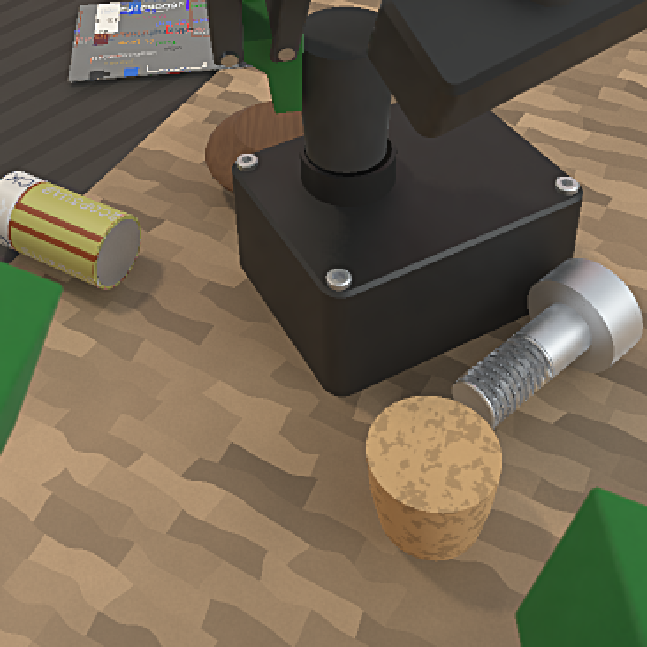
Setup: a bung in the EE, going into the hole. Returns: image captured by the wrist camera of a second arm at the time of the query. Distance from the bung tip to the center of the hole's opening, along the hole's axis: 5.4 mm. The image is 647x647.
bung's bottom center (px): (345, 146)

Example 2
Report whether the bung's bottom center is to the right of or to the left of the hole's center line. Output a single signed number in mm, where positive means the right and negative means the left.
-0.6

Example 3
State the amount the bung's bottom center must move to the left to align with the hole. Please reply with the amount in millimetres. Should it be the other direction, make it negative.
-0.6
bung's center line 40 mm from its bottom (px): (344, 34)
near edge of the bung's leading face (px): (345, 172)
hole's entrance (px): (347, 148)
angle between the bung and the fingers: 13°
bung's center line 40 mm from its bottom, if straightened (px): (344, 34)
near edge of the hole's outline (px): (348, 176)
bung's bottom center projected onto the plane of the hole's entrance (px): (345, 160)

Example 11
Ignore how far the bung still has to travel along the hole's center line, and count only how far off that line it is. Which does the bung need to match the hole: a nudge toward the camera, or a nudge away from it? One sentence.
It needs a nudge away from the camera.
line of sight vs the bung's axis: 51°
